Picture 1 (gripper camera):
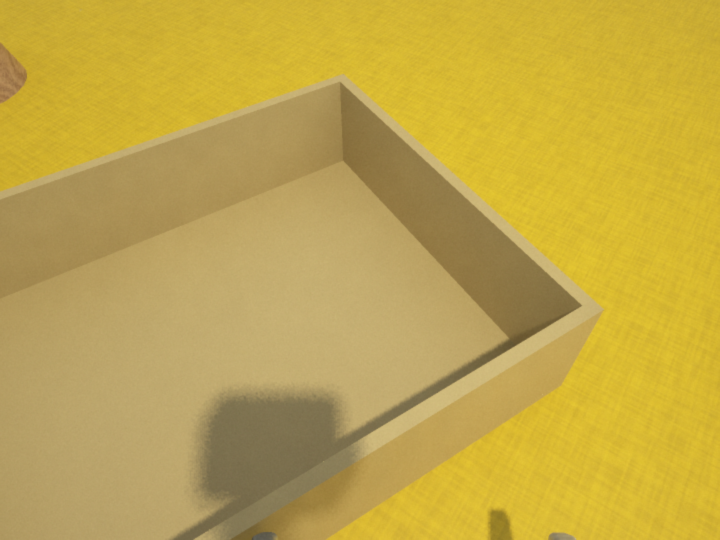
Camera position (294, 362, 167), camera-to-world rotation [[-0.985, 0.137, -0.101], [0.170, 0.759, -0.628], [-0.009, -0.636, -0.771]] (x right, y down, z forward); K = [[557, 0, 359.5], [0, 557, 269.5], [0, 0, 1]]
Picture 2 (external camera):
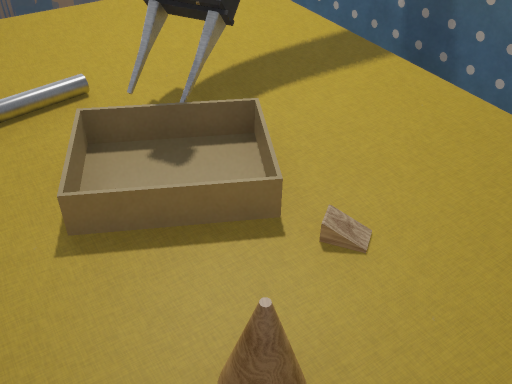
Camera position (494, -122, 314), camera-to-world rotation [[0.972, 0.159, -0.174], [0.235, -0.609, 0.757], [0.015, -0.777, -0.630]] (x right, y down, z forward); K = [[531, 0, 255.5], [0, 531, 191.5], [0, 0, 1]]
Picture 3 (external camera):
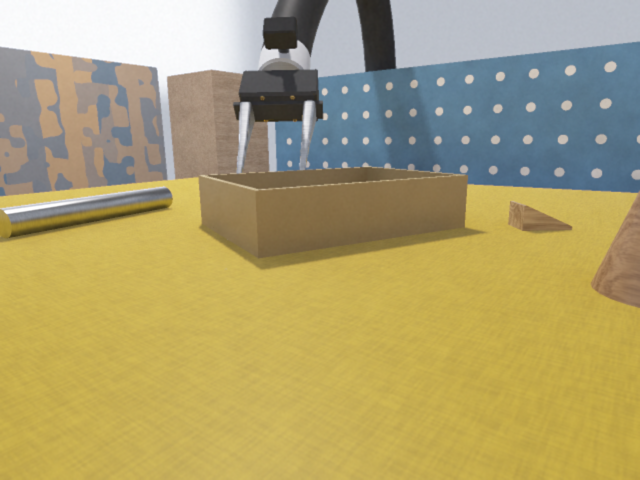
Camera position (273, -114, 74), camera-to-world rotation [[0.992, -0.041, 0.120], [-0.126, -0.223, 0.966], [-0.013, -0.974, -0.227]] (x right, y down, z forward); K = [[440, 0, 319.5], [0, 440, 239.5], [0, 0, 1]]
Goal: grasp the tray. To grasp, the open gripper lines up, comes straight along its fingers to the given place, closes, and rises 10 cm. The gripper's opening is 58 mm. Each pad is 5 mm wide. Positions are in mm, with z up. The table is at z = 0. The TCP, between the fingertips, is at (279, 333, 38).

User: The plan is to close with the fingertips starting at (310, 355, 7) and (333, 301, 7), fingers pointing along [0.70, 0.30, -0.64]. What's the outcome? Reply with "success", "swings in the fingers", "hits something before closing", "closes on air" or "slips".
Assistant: success
